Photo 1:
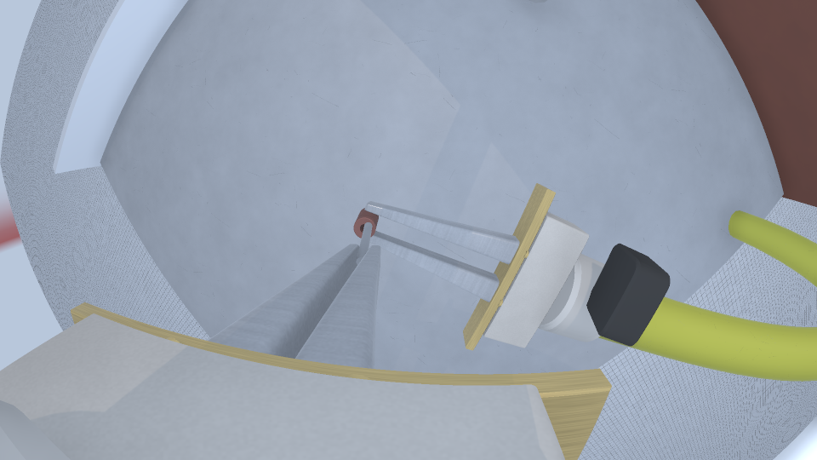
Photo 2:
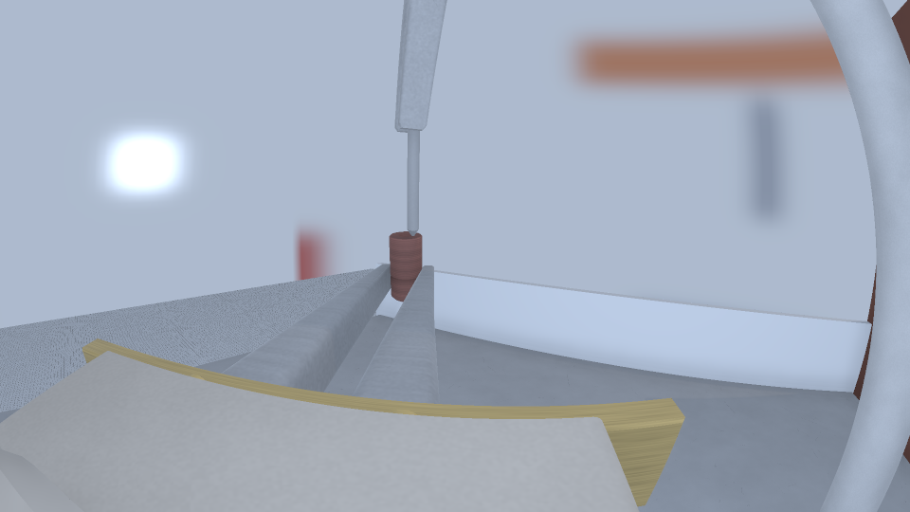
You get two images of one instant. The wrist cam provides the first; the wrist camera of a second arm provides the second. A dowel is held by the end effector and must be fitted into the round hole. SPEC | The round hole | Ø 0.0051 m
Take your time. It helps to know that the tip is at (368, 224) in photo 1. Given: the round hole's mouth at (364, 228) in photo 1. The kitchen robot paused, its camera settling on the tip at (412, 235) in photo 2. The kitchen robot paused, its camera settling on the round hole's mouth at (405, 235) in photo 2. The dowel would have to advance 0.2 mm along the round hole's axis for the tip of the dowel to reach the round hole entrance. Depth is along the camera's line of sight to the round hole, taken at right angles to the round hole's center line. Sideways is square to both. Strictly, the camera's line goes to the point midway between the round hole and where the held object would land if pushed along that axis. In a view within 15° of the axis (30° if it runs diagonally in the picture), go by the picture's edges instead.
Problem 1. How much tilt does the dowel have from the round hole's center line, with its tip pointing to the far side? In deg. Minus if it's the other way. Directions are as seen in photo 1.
+1

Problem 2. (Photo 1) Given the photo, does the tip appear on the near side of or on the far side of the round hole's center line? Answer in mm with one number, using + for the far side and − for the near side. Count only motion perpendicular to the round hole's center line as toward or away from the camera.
-2.9

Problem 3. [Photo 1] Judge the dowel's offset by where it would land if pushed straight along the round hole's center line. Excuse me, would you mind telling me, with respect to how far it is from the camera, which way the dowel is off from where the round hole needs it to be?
Too near the camera

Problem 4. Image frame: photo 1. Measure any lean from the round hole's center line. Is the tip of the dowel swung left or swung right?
It's swung left.
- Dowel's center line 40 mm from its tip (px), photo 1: (363, 253)
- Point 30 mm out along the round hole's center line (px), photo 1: (357, 249)
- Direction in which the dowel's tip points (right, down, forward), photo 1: [-0.06, -0.31, 0.95]
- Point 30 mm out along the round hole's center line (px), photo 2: (405, 150)
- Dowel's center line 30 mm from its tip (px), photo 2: (413, 150)
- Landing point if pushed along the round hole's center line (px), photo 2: (412, 236)
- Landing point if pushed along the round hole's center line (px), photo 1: (368, 224)

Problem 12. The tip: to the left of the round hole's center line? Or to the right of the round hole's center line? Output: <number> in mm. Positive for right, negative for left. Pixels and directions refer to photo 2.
+2.6

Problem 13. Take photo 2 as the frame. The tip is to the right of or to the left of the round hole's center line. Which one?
Right

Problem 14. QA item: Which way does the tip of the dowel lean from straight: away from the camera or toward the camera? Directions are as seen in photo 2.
The tip leans 2° away from the camera.

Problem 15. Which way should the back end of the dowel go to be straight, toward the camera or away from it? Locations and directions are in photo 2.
Away from the camera, by 2°.
